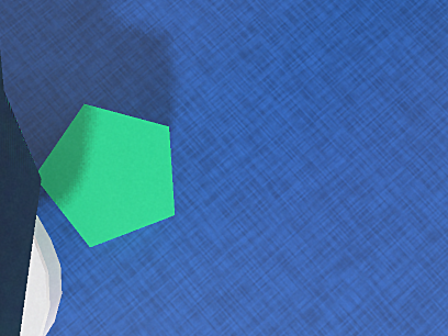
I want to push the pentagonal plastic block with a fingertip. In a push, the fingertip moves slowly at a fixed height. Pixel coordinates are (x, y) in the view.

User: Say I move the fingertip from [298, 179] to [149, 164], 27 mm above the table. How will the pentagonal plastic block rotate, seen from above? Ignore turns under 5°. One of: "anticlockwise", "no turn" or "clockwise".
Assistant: anticlockwise
